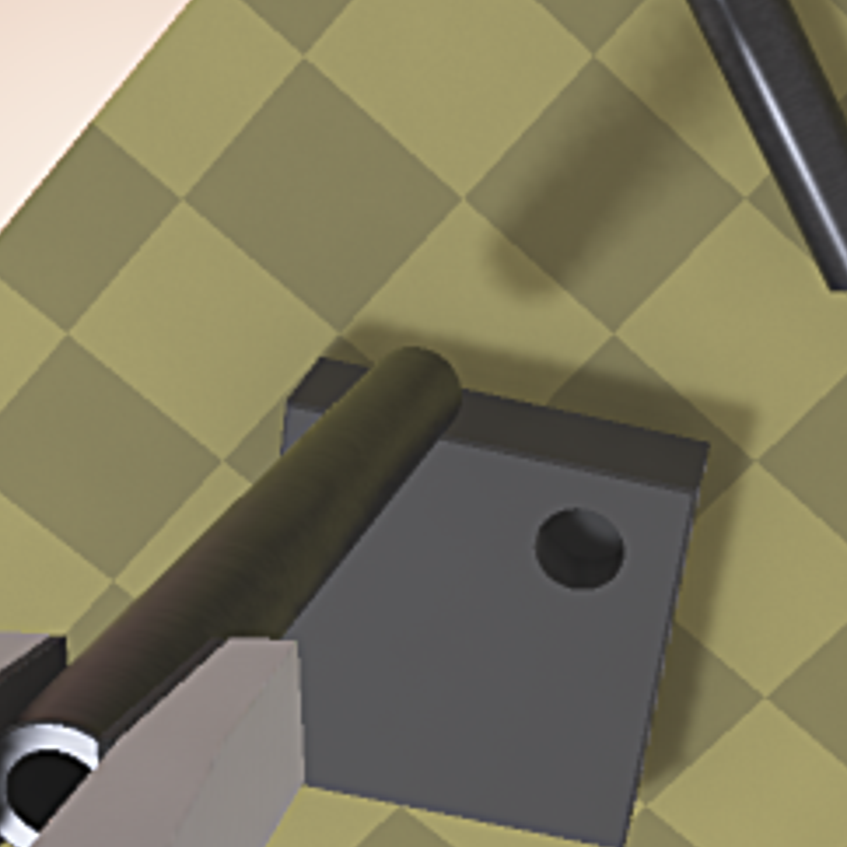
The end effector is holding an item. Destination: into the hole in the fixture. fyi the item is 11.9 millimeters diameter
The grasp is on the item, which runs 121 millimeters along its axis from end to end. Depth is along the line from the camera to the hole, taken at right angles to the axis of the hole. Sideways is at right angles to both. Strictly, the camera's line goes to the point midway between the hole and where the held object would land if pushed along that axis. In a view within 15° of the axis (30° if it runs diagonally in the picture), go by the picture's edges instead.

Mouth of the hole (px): (579, 549)
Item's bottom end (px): (415, 392)
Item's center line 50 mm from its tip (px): (309, 510)
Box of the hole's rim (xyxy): [534, 508, 624, 590]
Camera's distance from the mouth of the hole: 29.9 cm
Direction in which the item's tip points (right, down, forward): [0.01, -0.34, 0.94]
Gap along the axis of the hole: 9.6 mm
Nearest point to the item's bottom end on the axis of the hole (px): (568, 580)
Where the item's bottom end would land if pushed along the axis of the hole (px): (431, 366)
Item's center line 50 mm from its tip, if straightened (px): (310, 557)

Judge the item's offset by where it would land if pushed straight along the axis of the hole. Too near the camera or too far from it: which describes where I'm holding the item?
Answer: Too near the camera.

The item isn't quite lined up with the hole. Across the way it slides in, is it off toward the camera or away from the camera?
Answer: toward

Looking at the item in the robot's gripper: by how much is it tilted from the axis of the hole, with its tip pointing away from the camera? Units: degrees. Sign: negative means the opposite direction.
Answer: 5.6
